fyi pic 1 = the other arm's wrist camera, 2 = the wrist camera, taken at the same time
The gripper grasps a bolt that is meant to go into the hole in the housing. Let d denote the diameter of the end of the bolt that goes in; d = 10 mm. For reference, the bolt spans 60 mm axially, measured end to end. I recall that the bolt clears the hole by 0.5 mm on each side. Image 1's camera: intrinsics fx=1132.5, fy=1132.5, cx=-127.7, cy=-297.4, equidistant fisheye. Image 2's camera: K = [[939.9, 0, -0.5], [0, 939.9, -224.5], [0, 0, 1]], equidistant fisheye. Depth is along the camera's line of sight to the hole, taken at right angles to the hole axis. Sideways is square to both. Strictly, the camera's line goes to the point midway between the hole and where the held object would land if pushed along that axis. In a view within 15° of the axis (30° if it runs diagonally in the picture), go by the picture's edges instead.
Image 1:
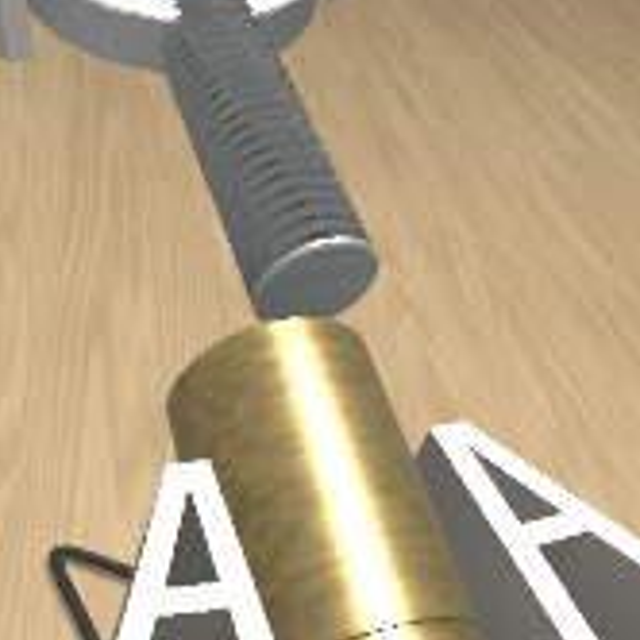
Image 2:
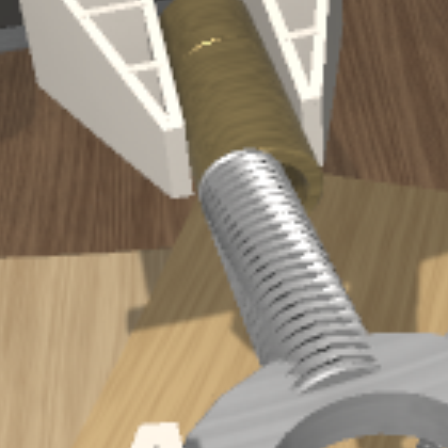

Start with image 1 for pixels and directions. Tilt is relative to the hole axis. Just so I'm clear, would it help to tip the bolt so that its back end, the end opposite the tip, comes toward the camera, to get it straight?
No
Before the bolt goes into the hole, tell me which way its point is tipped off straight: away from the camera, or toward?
Away
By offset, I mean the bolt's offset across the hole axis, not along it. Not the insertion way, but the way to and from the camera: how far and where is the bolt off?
4.3 mm too close to the camera
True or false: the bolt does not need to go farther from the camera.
False
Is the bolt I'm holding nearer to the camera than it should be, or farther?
It's nearer than it should be.
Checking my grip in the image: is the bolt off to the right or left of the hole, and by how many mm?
Right, 5.6 mm
